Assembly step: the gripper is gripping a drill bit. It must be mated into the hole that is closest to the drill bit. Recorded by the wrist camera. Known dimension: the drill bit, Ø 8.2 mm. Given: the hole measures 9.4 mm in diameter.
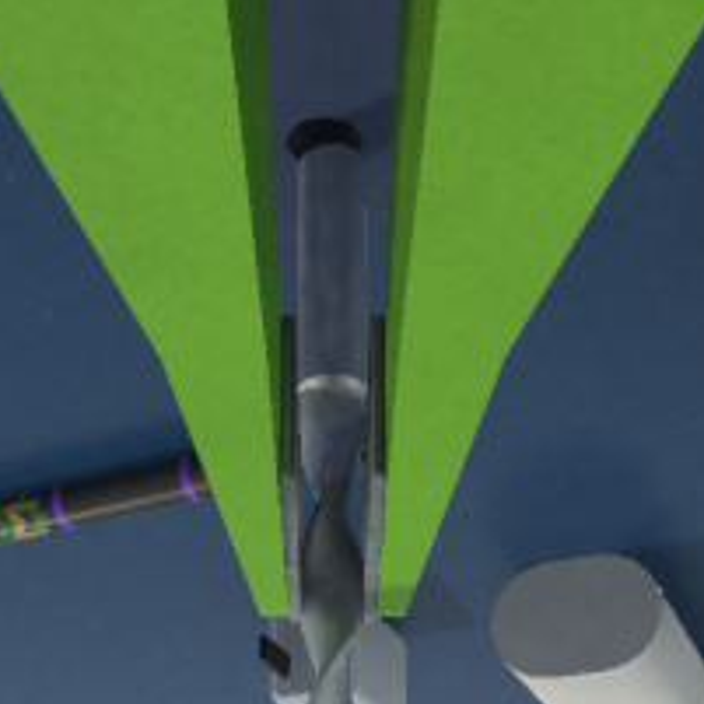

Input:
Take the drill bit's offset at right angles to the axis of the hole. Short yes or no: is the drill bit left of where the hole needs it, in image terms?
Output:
No
